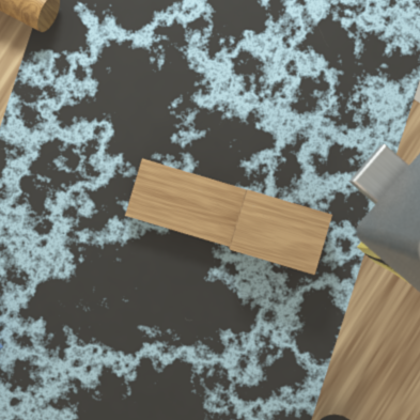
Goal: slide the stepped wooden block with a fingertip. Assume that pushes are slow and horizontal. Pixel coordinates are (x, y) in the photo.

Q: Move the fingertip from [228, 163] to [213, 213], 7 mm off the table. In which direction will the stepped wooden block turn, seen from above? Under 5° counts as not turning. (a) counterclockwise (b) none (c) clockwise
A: a
